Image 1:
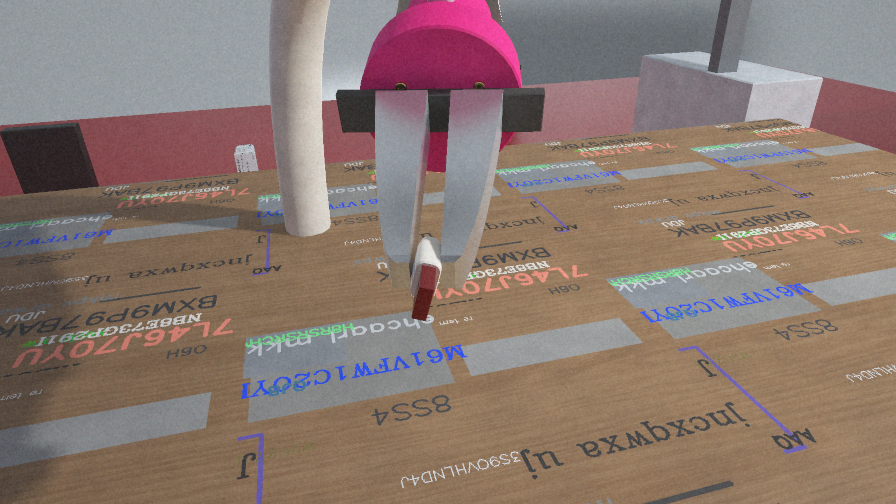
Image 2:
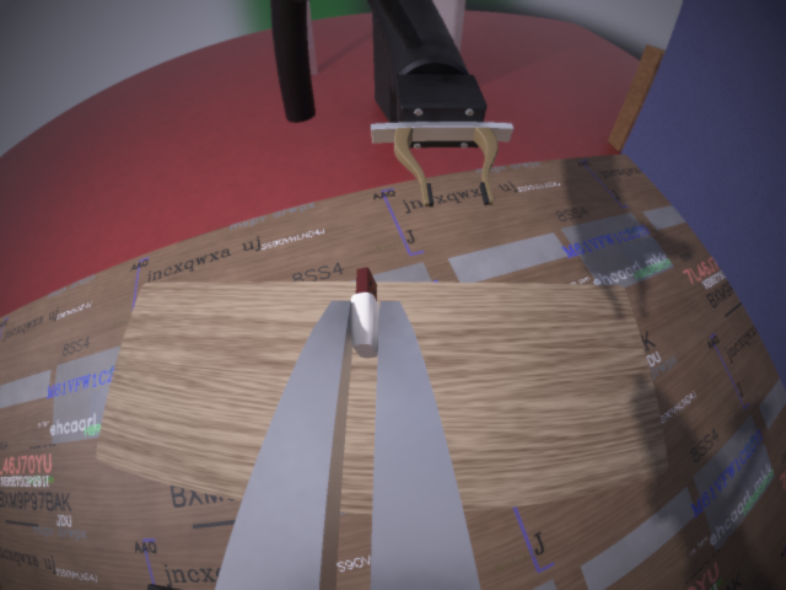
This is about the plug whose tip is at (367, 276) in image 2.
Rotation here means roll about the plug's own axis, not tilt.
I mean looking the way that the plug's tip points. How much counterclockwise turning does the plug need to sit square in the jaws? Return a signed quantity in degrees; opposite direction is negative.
-15
